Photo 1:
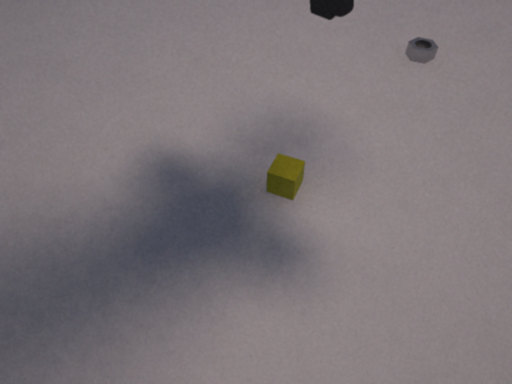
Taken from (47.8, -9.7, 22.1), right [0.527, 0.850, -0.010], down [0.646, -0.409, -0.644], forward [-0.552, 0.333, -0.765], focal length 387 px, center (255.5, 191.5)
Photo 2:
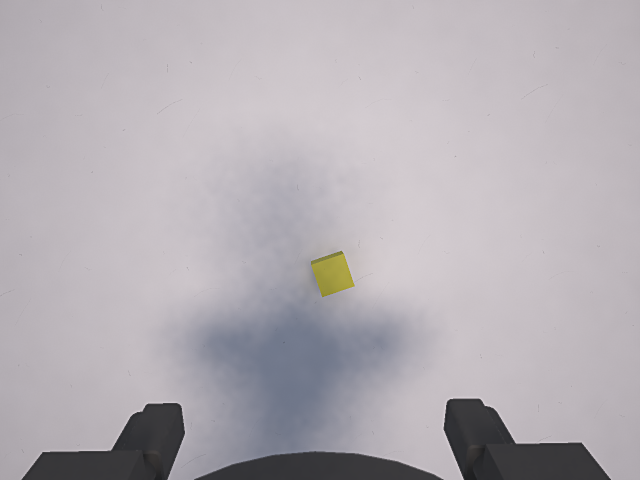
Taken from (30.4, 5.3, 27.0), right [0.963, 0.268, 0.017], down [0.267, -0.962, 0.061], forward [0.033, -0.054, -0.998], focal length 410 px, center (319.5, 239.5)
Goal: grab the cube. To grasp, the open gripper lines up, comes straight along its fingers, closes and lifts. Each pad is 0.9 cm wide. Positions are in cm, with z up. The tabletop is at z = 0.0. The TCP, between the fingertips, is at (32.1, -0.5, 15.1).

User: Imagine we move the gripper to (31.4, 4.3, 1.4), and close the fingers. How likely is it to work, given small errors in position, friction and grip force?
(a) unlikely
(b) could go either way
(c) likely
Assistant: a
